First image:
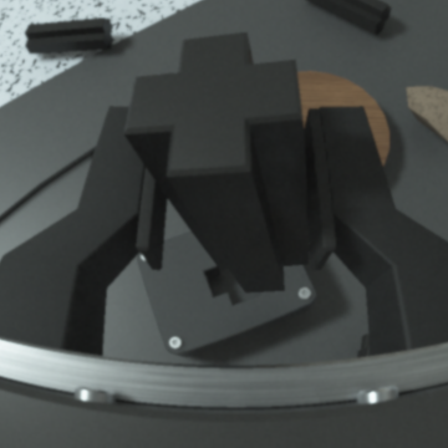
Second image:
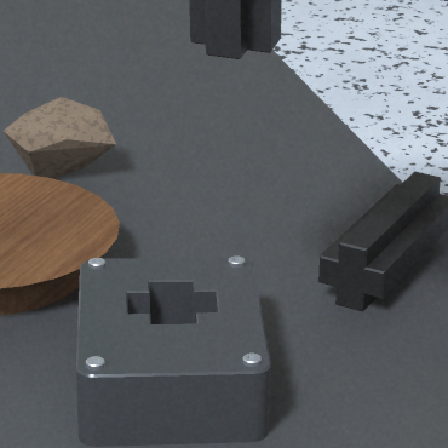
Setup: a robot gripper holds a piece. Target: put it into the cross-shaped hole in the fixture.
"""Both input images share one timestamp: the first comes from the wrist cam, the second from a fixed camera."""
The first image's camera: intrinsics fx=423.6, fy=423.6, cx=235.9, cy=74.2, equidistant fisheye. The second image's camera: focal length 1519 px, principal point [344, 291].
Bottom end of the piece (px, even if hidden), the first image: [264, 250]
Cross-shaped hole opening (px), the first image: [236, 273]
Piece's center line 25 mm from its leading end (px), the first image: [252, 217]
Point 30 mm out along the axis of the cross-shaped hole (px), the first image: [230, 255]
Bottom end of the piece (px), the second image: [236, 41]
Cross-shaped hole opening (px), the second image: [172, 301]
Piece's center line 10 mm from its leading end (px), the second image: [235, 9]
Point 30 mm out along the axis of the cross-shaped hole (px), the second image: [172, 213]
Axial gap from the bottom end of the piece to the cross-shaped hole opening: 81.5 mm
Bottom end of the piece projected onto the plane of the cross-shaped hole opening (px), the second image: [230, 289]
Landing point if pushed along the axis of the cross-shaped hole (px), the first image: [266, 302]
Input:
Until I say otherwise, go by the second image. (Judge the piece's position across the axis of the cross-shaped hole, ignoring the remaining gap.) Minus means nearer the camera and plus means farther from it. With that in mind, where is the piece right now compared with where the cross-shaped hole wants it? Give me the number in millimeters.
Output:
+8.5 mm
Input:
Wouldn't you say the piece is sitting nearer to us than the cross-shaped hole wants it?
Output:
No
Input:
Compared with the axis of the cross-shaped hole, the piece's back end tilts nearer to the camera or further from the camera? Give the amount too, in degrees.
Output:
5° nearer
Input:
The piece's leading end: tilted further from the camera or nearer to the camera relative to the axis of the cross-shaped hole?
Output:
Further
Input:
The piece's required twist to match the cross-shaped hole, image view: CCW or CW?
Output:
CCW
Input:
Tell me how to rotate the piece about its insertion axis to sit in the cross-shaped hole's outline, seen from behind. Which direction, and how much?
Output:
Counterclockwise, 21 degrees
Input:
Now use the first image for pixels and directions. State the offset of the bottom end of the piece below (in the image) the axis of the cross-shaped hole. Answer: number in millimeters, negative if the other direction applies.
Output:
14.3
